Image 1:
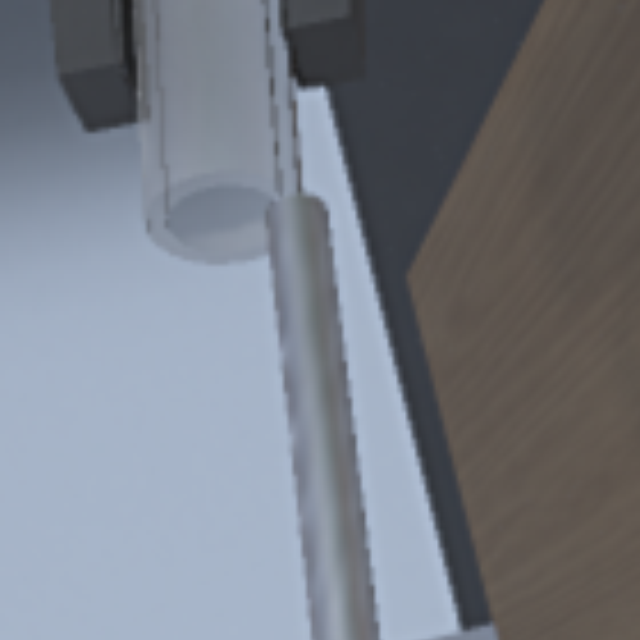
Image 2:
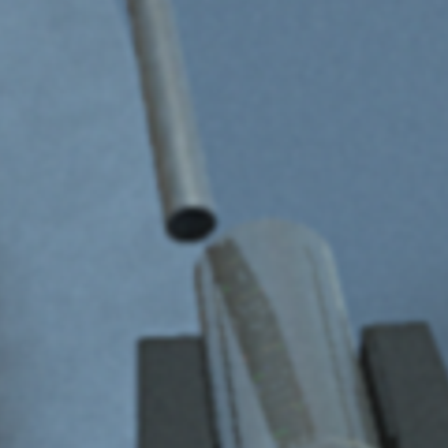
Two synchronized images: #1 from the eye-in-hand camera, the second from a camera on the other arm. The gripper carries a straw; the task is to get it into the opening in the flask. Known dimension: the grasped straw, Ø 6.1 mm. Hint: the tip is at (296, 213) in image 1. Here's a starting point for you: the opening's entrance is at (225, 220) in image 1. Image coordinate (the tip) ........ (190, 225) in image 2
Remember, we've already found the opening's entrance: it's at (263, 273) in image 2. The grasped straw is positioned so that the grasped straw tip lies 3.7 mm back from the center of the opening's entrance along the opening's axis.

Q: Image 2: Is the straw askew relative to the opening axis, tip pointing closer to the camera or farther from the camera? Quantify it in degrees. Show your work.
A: Tip at (190, 225)
30 mm back along its center line: (161, 69)
If it were straight, that would be at (171, 77)
The difference has a component of 10.0 px closer to the camera
At about 6.61 px/mm, that's 10.0 / 6.61 = 1.5 mm
Its tail end leans asin(1.5 / 30) = 3° that way, so its tip points farther from the camera
So: farther, 3°
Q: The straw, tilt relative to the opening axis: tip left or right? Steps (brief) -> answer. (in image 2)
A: Tip at (190, 225)
30 mm back along its center line: (161, 69)
If it were straight, that would be at (171, 77)
The difference has a component of 8.2 px left
At about 7.84 px/mm, that's 8.2 / 7.84 = 1.0 mm
Its tail end leans asin(1.0 / 30) = 2° that way, so its tip points right
So: right
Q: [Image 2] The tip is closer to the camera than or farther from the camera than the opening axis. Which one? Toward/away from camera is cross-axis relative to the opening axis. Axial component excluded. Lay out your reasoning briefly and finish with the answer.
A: Image 2: tip at (190, 225), opening at (263, 273)
Image 1: tip at (296, 213), opening at (225, 220)
Let g be the gap along the axis, d the offset away from image 2's camera, and s the offset to the right in image 2
s ≈ -7.2 mm
In image 2 it looks 6.9 mm out along the axis: 0.67 g - 0.74 d - 0.03 s = 6.9
In image 1 it looks -0.2 mm out along the axis: 0.84 g + 0.54 d + 0.03 s = -0.2
Solving: g = 3.7 mm, d = -5.7 mm
So: closer
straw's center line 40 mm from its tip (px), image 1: (341, 596)
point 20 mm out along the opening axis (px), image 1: (237, 404)
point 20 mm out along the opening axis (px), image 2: (243, 167)
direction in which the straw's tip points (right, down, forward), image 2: [0.14, 0.68, -0.72]
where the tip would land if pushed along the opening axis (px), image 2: (193, 246)
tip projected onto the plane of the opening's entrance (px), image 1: (293, 179)
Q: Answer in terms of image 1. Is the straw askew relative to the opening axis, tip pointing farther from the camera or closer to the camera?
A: farther
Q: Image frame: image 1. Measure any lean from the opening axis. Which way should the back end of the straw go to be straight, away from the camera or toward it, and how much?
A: Away from the camera, 3 degrees.
